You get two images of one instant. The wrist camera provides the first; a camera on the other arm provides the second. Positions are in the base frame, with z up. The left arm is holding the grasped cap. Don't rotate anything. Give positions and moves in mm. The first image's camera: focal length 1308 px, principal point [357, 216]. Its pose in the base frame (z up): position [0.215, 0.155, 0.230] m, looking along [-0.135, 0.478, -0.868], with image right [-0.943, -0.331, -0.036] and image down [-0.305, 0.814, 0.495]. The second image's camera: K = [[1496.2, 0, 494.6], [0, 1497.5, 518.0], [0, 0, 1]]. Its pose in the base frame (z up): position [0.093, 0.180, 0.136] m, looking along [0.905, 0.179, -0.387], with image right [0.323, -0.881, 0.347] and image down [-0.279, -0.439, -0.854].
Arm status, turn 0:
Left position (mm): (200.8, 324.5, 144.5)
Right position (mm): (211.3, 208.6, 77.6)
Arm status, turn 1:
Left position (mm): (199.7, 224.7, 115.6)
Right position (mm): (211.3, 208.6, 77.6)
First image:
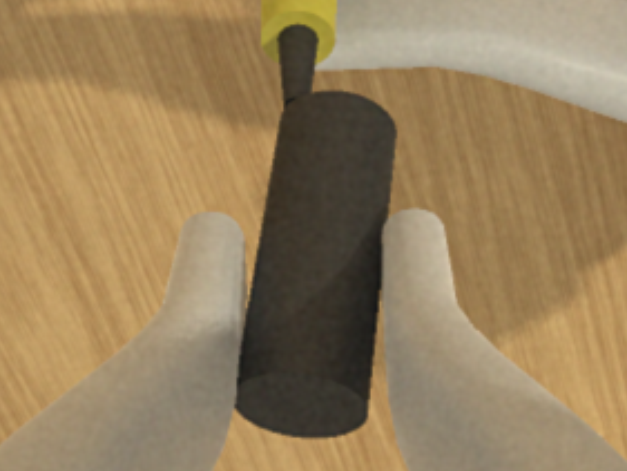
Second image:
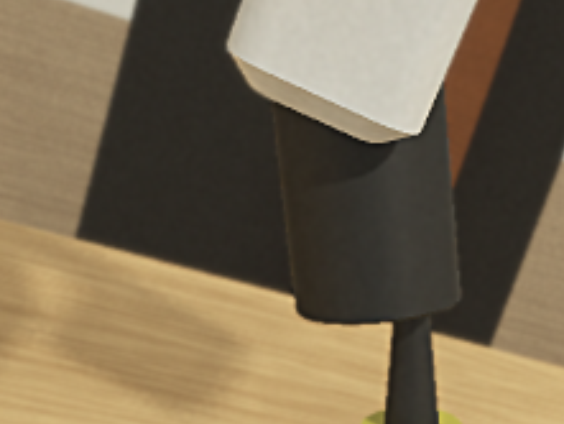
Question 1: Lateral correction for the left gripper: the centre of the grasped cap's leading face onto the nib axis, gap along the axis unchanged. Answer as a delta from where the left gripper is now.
(4.9, -0.5, 0.9)
